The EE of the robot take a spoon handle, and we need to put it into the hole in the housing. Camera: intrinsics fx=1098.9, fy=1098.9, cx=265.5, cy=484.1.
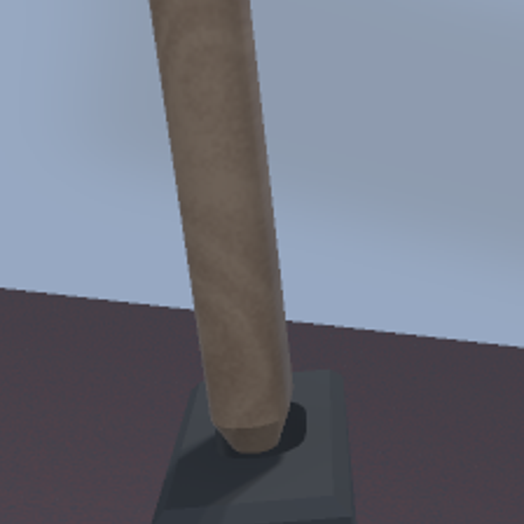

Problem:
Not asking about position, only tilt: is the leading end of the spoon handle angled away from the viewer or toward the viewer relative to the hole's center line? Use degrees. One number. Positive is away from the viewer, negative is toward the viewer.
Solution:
0
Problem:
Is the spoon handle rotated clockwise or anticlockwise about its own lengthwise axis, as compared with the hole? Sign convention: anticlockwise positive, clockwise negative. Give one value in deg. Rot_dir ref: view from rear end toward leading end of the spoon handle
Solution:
-3
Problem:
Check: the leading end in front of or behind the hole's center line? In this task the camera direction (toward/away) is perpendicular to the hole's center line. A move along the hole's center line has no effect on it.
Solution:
in front
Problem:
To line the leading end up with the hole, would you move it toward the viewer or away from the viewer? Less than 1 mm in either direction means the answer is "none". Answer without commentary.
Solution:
away
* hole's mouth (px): (260, 427)
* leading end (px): (257, 436)
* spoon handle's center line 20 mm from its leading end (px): (233, 252)
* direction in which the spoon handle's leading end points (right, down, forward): [0.12, 0.90, 0.42]
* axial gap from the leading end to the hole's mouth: 0.5 mm
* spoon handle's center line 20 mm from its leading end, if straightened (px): (233, 252)
